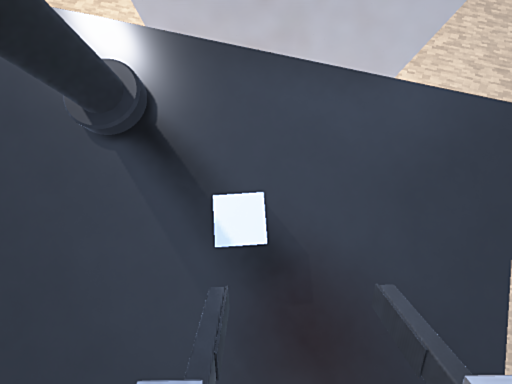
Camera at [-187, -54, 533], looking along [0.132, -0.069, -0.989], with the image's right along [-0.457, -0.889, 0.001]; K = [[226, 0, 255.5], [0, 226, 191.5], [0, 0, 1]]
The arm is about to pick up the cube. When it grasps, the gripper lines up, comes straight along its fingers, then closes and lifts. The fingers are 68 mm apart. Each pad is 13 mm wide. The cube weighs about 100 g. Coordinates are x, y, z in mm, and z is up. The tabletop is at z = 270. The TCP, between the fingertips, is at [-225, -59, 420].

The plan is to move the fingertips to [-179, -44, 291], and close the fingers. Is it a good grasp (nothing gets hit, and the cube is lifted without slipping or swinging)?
Yes

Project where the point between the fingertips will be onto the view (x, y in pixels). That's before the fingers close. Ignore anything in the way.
[243, 224]

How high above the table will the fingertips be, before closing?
21 mm
